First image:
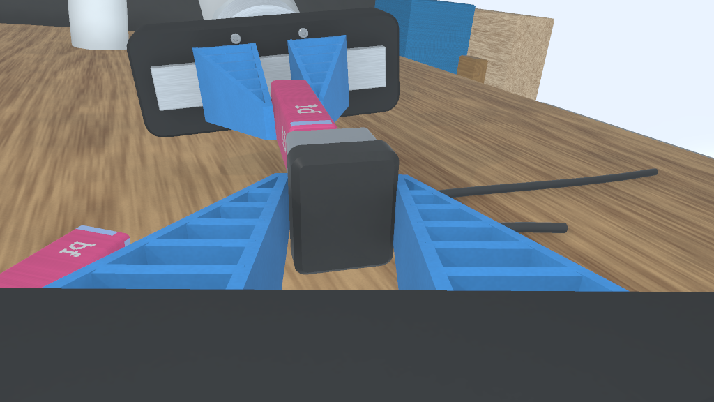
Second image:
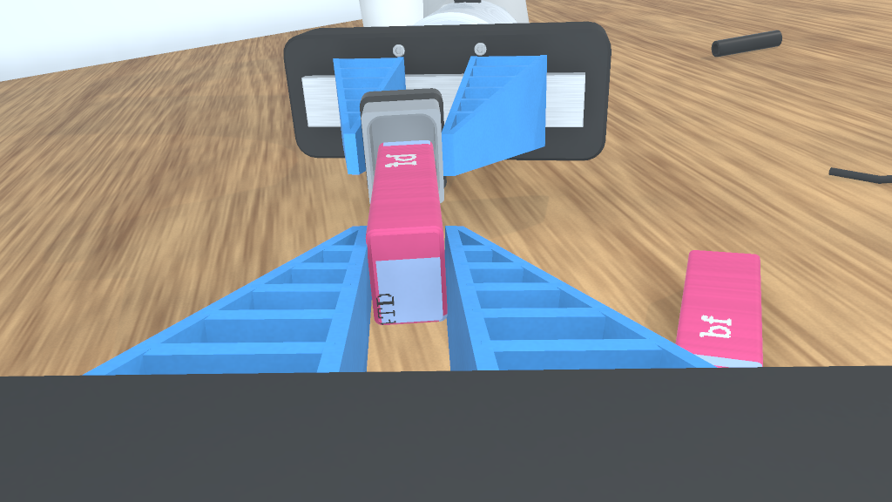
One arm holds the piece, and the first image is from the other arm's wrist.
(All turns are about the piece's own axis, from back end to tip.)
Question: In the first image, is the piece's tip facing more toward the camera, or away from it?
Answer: toward

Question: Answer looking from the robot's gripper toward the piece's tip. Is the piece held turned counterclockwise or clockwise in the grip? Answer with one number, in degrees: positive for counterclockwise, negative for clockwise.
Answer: 4

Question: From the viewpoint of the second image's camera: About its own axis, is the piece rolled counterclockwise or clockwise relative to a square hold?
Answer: counterclockwise
